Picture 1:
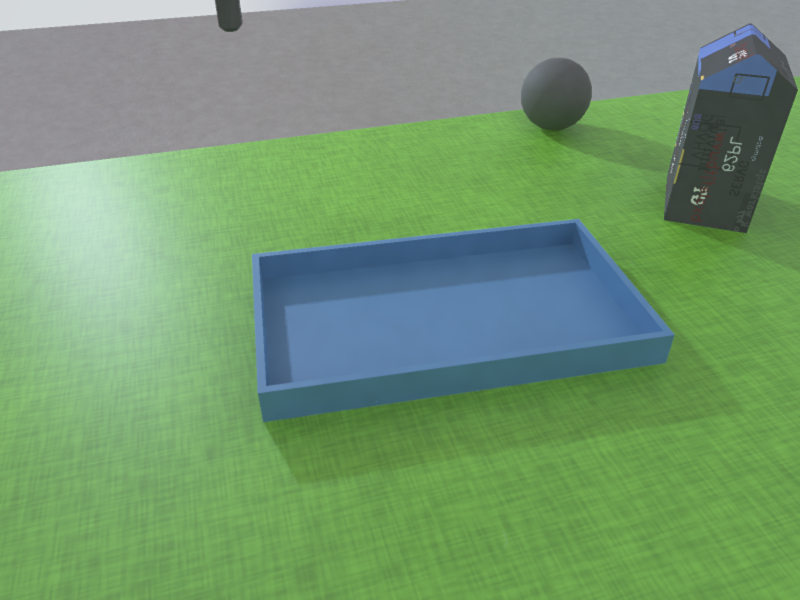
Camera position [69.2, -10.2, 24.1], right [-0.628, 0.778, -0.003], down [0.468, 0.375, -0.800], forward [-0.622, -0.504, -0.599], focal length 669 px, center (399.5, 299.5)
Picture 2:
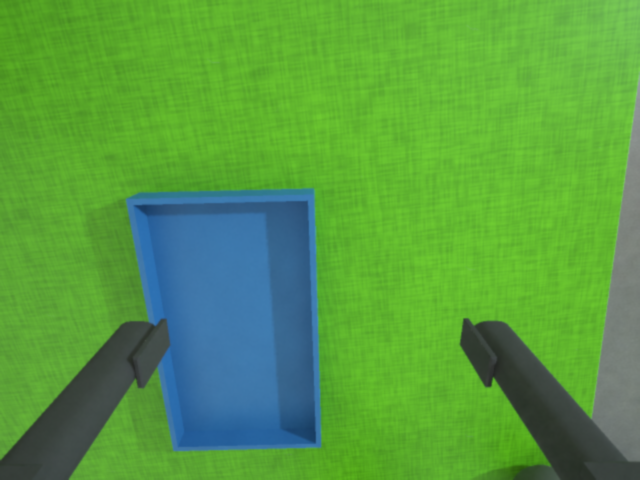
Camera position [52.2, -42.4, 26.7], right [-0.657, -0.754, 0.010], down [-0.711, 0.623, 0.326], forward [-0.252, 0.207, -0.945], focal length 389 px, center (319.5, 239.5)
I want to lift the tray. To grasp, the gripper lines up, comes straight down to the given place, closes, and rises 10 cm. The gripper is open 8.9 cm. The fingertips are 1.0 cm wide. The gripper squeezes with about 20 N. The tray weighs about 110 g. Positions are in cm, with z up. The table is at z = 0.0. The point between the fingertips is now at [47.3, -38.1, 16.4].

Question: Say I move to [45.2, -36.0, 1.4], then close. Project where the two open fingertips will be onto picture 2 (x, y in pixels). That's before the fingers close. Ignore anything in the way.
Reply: [248, 250] and [376, 250]

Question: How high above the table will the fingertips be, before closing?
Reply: 1.4 cm

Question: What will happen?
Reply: It's held firmly, and lifts cleanly.
